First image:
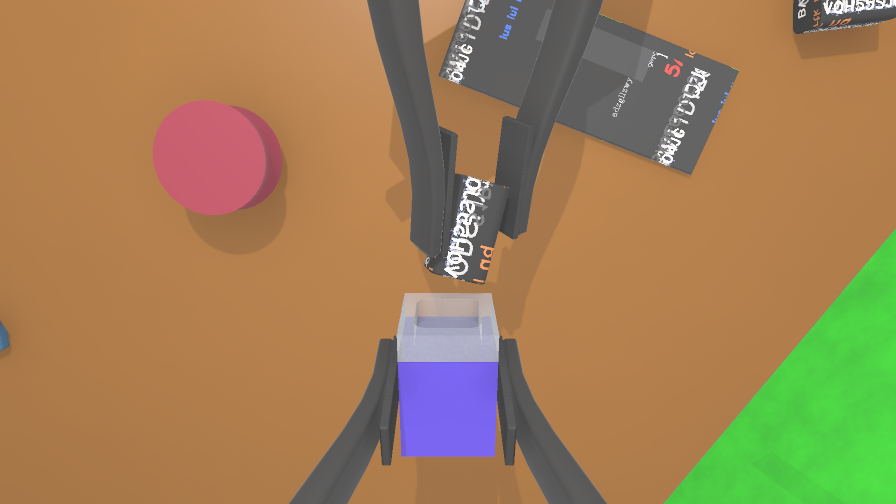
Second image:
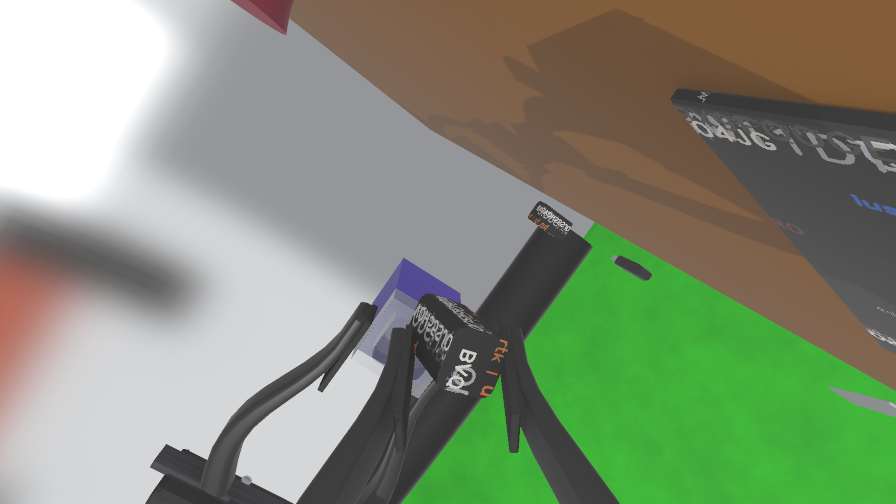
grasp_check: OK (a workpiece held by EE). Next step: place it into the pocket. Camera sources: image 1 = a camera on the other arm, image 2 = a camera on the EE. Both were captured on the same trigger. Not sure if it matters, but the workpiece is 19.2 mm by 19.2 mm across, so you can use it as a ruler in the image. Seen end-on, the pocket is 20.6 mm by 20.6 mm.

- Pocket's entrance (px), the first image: (448,312)
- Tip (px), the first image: (453,275)
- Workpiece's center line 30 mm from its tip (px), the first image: (475,189)
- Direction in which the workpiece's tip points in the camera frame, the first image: [-0.25, 0.97, 0.07]
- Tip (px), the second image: (436,324)
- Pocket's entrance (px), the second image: (406,349)
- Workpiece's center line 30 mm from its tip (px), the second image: (470,359)
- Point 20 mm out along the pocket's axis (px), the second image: (402,380)
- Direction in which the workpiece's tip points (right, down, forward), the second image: [-0.35, -0.22, 0.91]
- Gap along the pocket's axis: 5.6 mm
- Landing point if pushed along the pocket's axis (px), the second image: (436,317)
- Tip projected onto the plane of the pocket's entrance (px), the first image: (453,290)
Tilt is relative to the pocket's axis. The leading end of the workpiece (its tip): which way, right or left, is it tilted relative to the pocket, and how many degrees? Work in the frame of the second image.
Left, 20°
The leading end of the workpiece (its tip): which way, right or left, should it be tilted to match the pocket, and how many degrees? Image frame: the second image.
Right, 20°
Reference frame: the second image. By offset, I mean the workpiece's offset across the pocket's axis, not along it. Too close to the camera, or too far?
Too close.
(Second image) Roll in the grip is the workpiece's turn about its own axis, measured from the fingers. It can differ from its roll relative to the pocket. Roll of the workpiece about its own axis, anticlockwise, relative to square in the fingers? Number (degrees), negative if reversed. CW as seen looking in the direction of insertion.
-25
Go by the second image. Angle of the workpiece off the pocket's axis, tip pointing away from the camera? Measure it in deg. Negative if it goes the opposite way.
+7
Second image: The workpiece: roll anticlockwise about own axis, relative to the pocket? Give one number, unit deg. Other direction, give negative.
+9
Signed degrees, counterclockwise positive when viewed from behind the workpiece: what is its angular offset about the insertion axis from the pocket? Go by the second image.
+9
